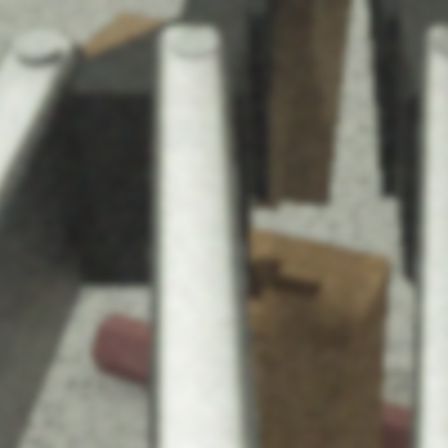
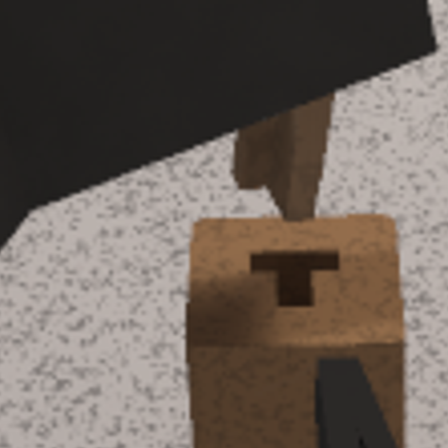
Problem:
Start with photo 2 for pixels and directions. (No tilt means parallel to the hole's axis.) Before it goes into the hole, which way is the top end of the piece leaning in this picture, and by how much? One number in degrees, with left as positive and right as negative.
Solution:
-8°

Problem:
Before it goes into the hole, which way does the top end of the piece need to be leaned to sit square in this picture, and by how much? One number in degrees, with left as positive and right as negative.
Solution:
8°

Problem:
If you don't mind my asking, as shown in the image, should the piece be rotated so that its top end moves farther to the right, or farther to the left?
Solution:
Its top end should move 8° farther to the left.

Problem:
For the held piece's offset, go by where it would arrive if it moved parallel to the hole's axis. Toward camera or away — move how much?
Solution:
1.0 mm away from the camera.

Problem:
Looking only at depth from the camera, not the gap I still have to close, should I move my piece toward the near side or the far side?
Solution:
Toward the far side.

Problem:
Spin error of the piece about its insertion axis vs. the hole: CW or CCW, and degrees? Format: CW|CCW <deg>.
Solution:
CCW 18
